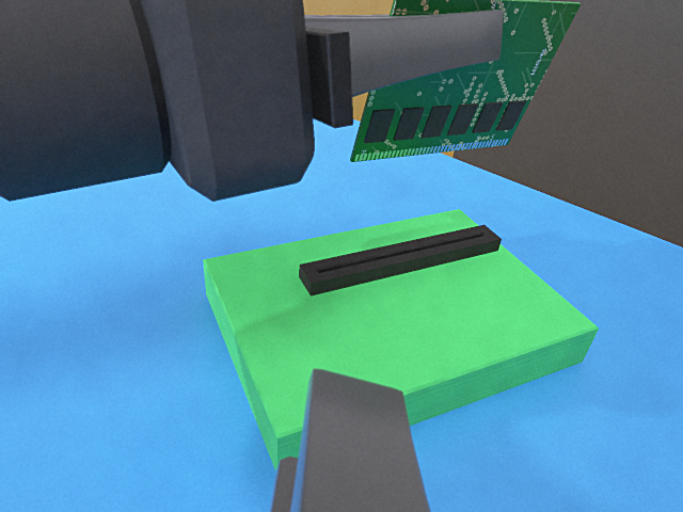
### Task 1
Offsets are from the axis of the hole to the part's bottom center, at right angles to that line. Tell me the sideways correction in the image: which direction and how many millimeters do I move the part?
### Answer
Left, 4.6 mm

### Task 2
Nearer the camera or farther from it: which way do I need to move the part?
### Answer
Nearer the camera.

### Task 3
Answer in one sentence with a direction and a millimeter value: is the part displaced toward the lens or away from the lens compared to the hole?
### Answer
It is displaced 26.2 mm away from the lens.

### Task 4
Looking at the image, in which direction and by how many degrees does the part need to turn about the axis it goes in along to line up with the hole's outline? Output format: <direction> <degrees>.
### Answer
clockwise 2

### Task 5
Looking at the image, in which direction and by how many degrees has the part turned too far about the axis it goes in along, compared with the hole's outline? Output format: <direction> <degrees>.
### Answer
counterclockwise 2

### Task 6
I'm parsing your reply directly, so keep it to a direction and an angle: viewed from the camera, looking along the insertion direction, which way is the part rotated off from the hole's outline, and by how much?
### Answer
counterclockwise 2°

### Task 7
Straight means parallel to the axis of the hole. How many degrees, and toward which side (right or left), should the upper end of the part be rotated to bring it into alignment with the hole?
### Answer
10° to the left

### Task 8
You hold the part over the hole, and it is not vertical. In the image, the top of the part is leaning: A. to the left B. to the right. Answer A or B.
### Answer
B

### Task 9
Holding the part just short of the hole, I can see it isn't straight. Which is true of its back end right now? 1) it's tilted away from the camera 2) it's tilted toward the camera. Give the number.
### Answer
2
